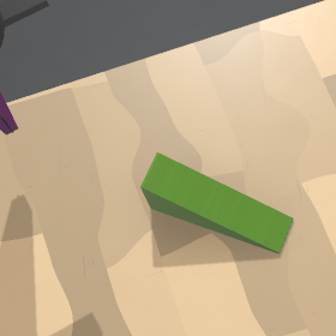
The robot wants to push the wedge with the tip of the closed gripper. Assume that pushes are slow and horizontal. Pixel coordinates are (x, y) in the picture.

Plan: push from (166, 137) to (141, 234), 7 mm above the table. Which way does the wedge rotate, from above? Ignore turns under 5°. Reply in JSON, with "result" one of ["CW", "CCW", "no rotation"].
{"result": "CCW"}
